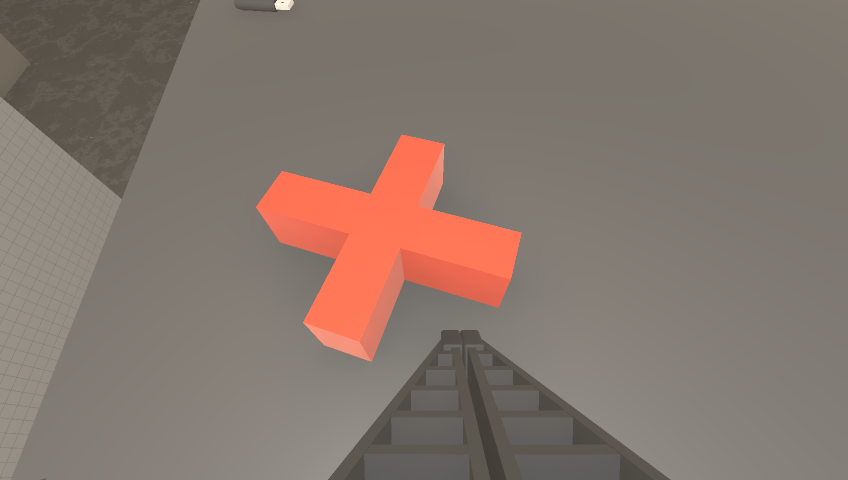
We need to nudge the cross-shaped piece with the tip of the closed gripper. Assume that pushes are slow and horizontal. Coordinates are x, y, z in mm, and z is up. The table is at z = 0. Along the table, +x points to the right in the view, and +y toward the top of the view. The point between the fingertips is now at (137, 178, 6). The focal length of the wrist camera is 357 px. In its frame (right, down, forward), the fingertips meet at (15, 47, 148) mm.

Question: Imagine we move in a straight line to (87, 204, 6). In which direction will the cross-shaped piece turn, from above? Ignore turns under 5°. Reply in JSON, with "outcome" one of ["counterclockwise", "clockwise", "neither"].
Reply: {"outcome": "clockwise"}
